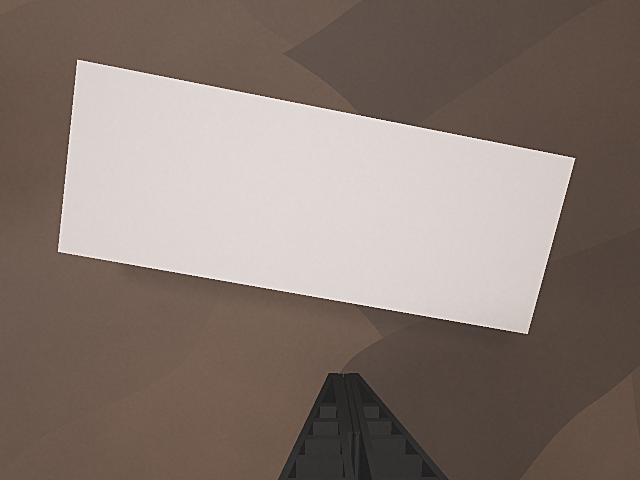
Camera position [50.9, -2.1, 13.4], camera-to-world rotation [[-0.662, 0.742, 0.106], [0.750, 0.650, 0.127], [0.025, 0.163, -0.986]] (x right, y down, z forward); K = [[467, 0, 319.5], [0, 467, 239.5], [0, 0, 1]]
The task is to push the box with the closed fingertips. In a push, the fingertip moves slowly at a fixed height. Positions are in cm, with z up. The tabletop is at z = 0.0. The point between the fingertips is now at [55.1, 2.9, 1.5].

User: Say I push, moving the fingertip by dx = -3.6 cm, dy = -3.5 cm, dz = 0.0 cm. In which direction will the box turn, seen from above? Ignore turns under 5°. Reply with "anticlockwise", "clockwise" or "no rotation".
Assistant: anticlockwise
